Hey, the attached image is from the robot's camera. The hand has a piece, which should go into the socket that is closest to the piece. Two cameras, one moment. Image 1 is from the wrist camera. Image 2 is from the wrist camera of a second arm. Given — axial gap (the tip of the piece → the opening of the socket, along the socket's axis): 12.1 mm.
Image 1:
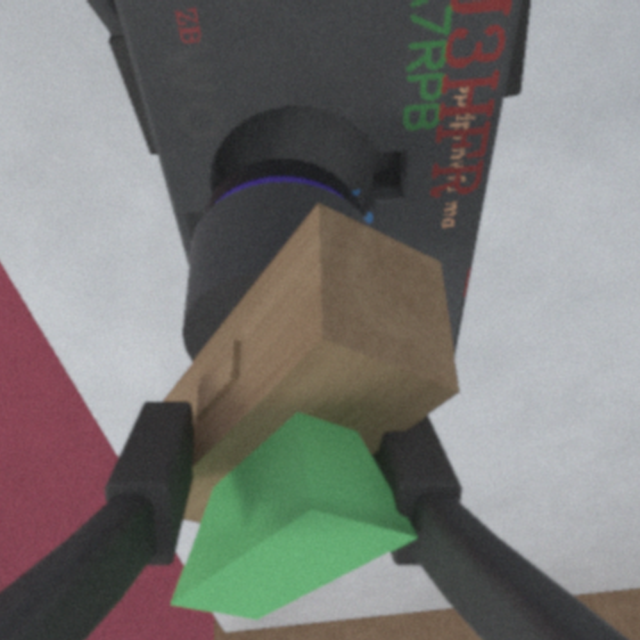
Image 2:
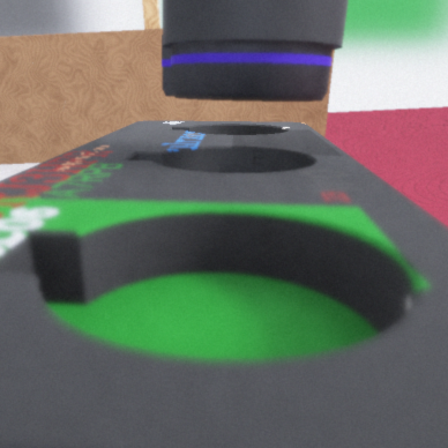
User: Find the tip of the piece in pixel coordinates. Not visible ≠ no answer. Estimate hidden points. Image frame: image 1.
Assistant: [283, 222]
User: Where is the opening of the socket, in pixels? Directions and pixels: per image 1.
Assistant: [296, 184]
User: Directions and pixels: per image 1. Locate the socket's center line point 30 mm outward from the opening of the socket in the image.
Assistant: [298, 290]
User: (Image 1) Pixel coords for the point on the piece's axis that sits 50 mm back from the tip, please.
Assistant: [280, 438]
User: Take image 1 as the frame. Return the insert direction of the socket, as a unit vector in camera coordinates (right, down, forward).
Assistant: [0.00, -0.84, 0.54]
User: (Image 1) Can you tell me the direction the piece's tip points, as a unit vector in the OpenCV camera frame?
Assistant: [0.01, -0.85, 0.53]
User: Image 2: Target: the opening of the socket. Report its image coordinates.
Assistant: [232, 157]
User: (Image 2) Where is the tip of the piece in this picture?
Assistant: [247, 98]
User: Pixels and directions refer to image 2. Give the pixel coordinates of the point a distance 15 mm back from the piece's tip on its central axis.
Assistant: [252, 16]
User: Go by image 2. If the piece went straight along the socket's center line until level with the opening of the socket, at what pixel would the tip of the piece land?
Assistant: [244, 158]
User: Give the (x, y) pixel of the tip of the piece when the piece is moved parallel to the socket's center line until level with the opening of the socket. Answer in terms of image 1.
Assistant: [282, 183]
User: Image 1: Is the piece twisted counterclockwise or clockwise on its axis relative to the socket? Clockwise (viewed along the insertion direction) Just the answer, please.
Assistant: Clockwise
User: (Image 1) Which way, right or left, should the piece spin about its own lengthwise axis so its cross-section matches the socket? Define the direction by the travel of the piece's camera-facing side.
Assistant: Left
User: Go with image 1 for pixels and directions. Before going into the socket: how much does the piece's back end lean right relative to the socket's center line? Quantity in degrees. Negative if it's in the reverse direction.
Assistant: -0.6
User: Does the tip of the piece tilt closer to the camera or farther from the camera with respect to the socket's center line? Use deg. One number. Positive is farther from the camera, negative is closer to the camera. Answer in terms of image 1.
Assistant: -1.0
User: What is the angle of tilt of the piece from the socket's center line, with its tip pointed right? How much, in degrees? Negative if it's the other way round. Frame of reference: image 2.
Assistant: -0.7
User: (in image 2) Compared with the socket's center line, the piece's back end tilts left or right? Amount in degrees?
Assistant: Right, 0.7°
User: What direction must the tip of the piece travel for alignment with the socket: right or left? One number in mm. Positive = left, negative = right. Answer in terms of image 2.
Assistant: +3
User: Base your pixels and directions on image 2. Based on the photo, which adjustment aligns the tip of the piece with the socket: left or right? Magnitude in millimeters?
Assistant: Left, 3 mm
